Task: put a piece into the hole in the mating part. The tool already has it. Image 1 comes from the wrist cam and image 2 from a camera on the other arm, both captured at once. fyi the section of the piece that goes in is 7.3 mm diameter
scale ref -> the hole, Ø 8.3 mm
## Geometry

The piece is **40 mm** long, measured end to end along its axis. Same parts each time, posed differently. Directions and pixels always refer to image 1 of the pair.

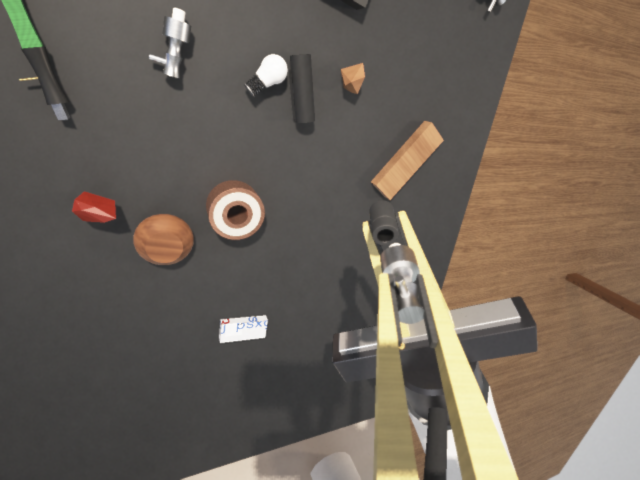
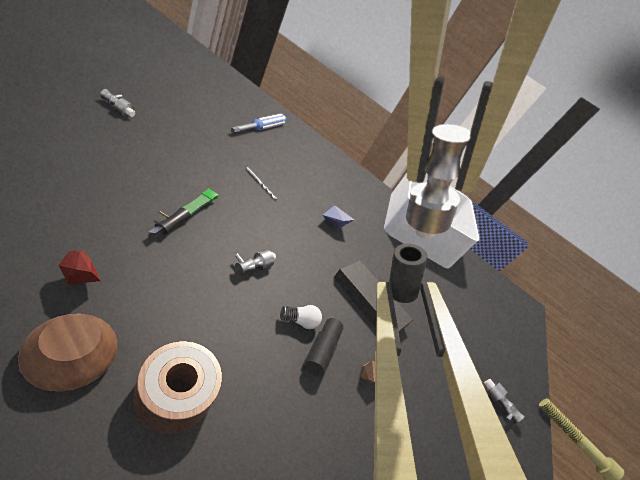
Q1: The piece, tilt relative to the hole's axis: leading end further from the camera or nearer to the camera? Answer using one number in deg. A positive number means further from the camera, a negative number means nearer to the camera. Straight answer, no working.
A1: -1
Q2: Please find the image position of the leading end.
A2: (395, 248)
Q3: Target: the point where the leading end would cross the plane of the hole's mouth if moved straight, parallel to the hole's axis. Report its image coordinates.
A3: (392, 234)
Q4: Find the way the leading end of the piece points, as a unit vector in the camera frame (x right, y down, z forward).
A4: [0.01, -0.65, 0.76]

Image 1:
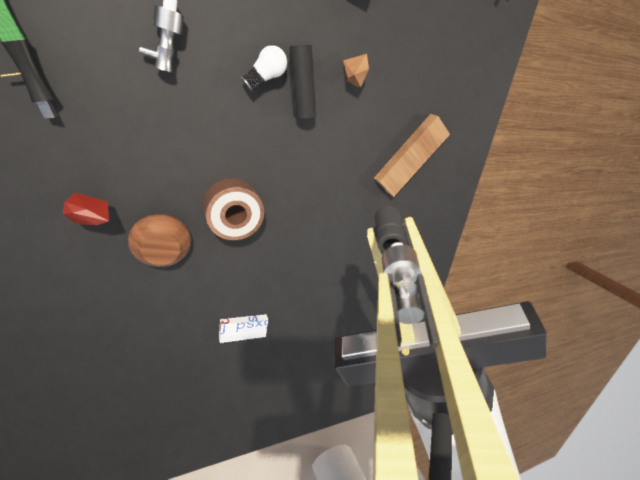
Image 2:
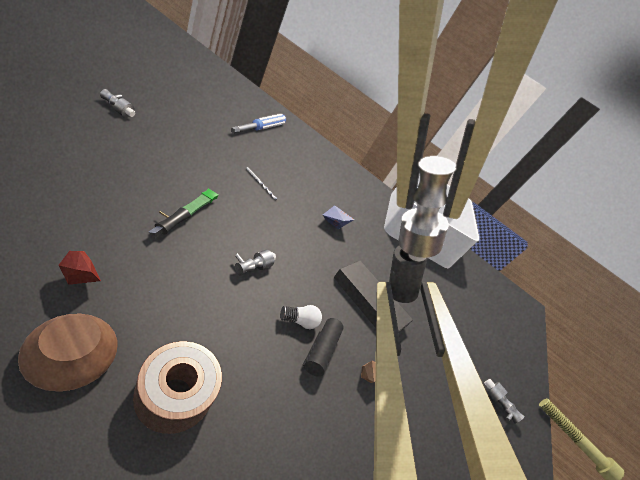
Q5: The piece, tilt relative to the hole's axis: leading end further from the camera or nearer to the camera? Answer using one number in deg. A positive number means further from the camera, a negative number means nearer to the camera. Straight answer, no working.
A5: 0
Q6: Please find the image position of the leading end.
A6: (397, 248)
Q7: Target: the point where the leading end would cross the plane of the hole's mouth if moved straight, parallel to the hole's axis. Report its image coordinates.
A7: (397, 246)
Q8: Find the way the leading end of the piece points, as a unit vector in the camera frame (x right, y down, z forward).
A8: [0.04, -0.67, 0.74]
